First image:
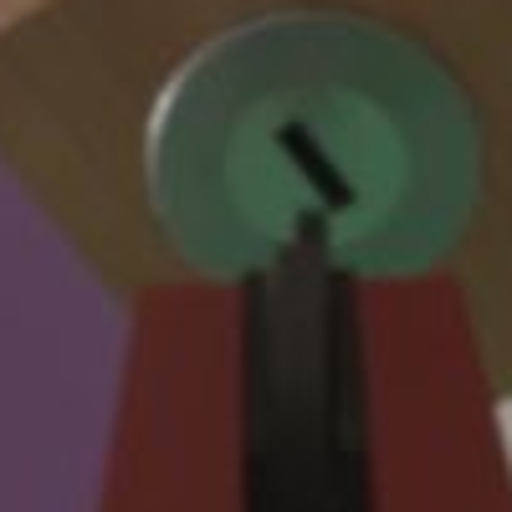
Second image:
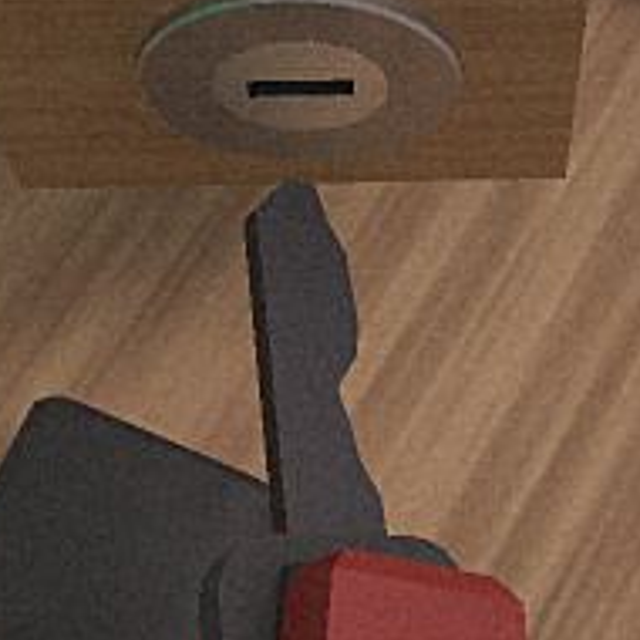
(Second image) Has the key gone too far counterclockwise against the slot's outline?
No
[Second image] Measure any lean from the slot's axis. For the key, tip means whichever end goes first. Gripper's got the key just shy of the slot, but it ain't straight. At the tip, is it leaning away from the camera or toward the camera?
Toward
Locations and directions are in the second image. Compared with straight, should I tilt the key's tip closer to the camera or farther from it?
Farther from the camera.
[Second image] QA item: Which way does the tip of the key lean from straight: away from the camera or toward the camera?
The tip leans 2° toward the camera.
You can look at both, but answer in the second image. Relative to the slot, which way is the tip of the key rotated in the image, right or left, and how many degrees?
Left, 7 degrees
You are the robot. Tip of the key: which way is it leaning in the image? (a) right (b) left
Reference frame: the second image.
b
